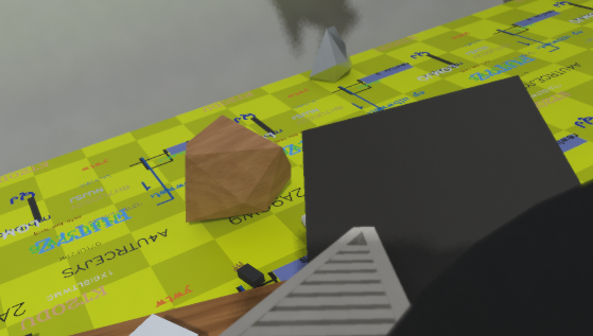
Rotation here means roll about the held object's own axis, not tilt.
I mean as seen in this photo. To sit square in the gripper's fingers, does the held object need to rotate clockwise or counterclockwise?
Clockwise

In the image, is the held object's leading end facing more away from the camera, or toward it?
Away

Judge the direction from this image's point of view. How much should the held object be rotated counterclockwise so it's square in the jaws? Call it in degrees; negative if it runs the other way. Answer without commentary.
-15.6

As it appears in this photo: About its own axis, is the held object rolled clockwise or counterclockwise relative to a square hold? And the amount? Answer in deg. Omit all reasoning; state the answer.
Counterclockwise, 15.6°
